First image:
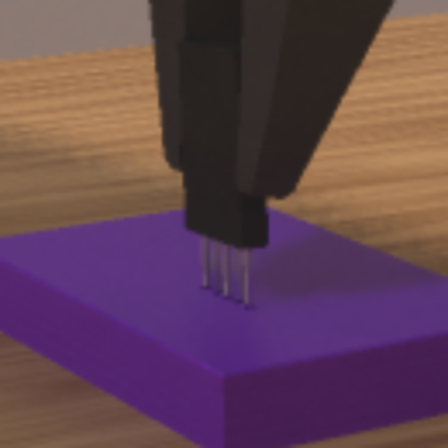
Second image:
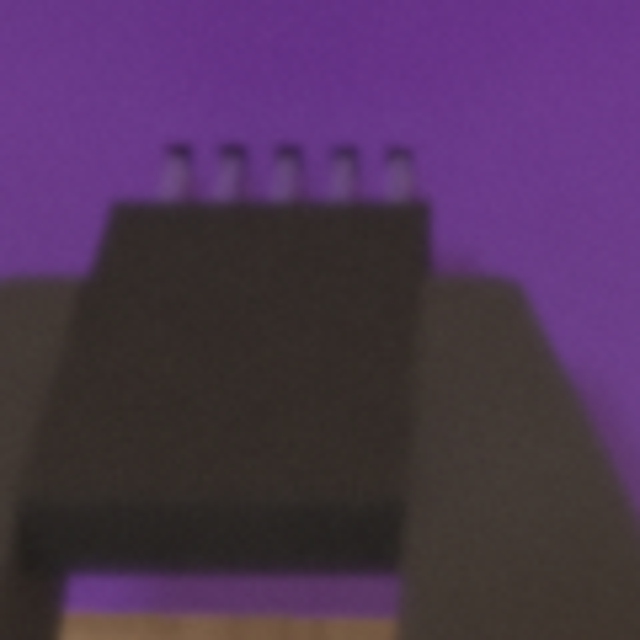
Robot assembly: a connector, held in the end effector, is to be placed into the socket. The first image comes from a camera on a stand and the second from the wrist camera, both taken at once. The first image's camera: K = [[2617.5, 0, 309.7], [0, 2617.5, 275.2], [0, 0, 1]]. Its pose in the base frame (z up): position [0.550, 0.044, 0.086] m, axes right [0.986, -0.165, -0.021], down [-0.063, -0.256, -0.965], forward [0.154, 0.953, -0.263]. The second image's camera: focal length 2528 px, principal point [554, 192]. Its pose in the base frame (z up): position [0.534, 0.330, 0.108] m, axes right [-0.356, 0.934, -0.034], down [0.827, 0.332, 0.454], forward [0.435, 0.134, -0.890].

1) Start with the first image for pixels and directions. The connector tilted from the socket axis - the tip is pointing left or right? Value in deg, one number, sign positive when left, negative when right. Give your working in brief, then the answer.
Tip at [228, 294]
20 mm back along its center line: [222, 123]
If it were straight, that would be at [223, 125]
The difference has a component of 0.9 px left
At about 8.78 px/mm, that's 0.9 / 8.78 = 0.1 mm
Its back end leans asin(0.1 / 20) = 0° that way
=> 0

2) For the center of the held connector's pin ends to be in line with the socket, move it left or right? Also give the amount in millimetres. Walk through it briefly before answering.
Tip at [228, 294], socket at [228, 297]
Gap along the axis ≈ 0.3 mm
Pushed straight in, it lands at [228, 297]
Its miss has a component of 0.2 px right
Scale that way ≈ 8.64 px/mm
Offset = 0.2 / 8.64 = 0.0 mm
=> 0.0 mm

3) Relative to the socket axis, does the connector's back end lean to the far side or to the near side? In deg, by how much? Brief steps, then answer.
Tip at [228, 294]
20 mm back along its center line: [222, 123]
If it were straight, that would be at [223, 125]
The difference has a component of 1.3 px to the far side
At about 1.81 px/mm, that's 1.3 / 1.81 = 0.7 mm
Its back end leans asin(0.7 / 20) = 2° that way, so its tip points to the near side
=> 2° to the far side

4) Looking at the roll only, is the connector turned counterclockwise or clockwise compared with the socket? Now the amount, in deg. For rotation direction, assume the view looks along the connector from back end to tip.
0°
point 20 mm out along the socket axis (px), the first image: [223, 128]
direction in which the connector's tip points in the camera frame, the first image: [0.03, 0.97, 0.23]
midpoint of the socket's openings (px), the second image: [289, 159]
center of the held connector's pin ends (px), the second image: [288, 163]
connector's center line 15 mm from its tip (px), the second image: [254, 332]
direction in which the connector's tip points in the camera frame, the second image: [0.00, -0.47, 0.89]
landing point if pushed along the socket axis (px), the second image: [289, 160]
